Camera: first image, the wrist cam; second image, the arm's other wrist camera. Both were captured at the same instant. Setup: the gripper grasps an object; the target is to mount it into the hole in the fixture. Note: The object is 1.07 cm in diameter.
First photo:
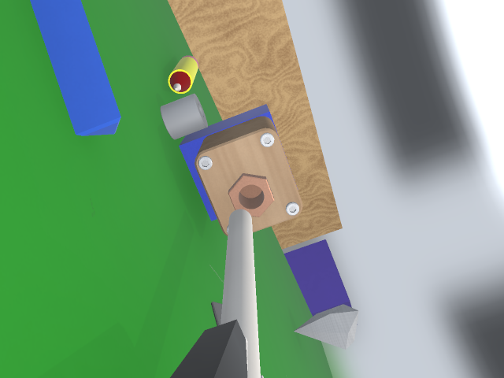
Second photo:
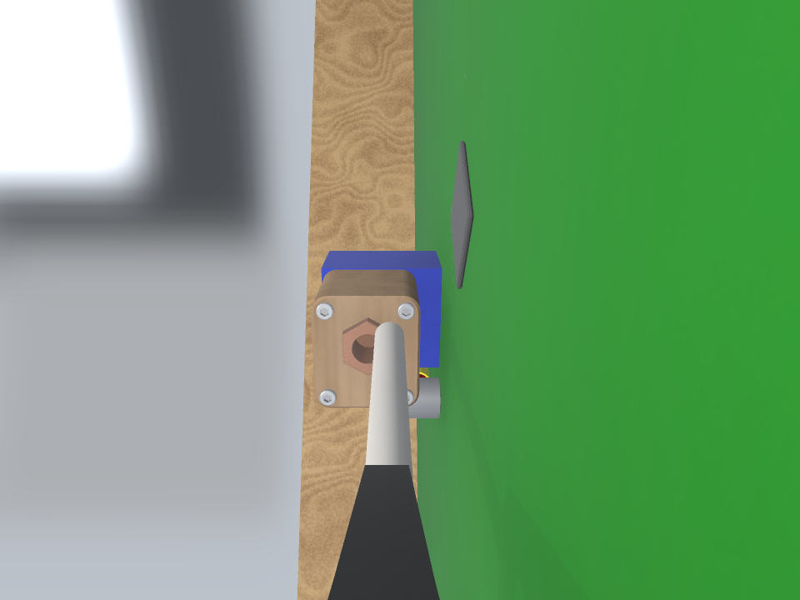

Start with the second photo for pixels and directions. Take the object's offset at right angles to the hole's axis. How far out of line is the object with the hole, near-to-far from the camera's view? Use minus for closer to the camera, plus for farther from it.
-8 mm

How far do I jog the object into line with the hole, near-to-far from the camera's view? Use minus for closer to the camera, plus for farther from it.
+8 mm

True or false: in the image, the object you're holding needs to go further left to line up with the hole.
True

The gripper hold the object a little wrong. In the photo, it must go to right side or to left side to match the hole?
Left side

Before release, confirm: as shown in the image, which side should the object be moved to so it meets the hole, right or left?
Left
